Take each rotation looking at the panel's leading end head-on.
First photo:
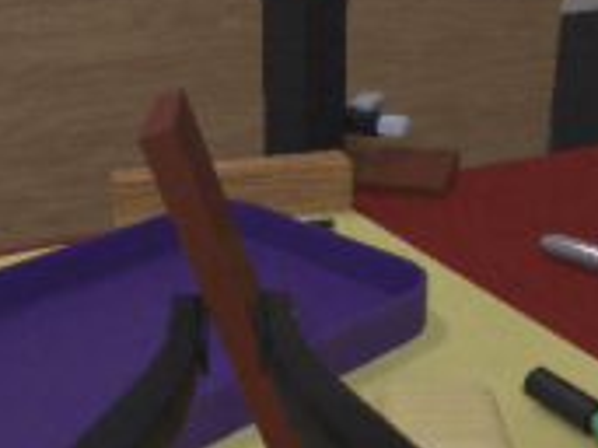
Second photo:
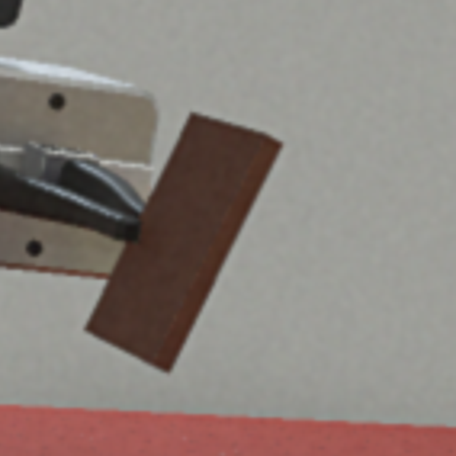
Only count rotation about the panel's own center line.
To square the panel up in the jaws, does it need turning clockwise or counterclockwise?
Counterclockwise
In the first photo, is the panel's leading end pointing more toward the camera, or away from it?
Away
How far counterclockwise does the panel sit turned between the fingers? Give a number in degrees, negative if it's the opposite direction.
-19
